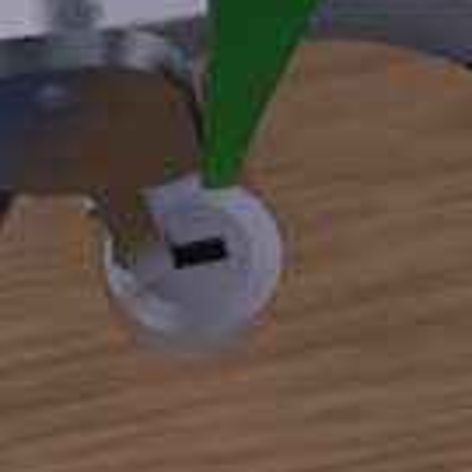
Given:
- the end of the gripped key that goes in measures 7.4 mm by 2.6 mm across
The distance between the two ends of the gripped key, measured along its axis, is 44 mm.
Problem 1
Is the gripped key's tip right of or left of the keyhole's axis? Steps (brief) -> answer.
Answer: Tip at [147, 269], keyhole at [193, 253]
Gap along the axis ≈ 2.6 mm
Pushed straight in, it lands at [147, 280]
Its miss has a component of 45.2 px left
Scale that way ≈ 8.91 px/mm
Offset = 45.2 / 8.91 = 5.1 mm
So: left
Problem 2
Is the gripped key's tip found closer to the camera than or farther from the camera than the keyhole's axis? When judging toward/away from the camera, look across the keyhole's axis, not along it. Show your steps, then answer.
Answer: Tip at [147, 269], keyhole at [193, 253]
Gap along the axis ≈ 2.6 mm
Pushed straight in, it lands at [147, 280]
Its miss has a component of 25.9 px closer to the camera
Scale that way ≈ 8.01 px/mm
Offset = 25.9 / 8.01 = 3.2 mm
So: closer
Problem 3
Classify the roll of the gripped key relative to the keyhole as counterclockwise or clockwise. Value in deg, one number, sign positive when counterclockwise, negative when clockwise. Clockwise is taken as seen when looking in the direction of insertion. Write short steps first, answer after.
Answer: Across its tip, its midline runs from [137, 270] to [157, 269]
Matched to the keyhole, that would run from [137, 272] to [157, 267]
So it's rolled about 12° clockwise
So: -12
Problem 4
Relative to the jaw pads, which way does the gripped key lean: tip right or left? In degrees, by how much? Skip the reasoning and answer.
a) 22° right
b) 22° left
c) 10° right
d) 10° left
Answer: c
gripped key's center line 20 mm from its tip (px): [106, 186]
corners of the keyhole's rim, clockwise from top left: [156, 248], [223, 235], [229, 259], [161, 272]
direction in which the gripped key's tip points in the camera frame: [0.18, 0.37, 0.91]
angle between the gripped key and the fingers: 11°
